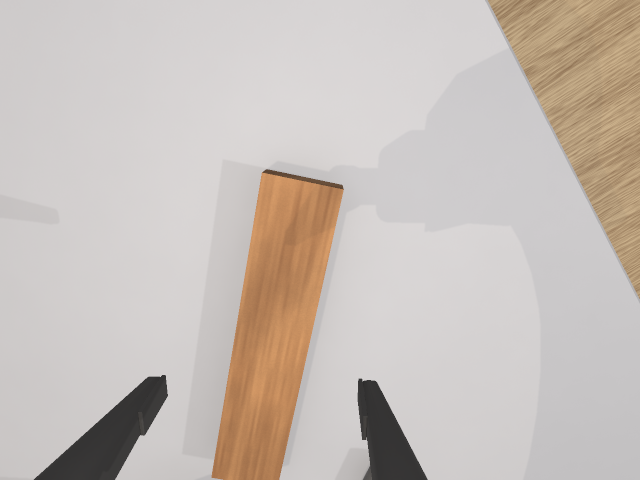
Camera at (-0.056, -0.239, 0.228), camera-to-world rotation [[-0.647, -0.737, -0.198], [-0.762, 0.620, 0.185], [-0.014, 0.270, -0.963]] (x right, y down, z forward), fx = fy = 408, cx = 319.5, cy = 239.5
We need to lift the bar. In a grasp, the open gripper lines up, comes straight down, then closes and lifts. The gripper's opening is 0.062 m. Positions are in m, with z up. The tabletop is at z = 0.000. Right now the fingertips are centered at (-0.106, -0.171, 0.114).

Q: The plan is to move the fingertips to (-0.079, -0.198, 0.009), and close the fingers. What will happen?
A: It's held firmly, and lifts cleanly.

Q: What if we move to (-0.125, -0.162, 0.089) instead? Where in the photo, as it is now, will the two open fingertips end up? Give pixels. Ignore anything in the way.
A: (209, 391) and (365, 394)

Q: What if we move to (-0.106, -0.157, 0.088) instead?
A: (168, 363) and (326, 366)
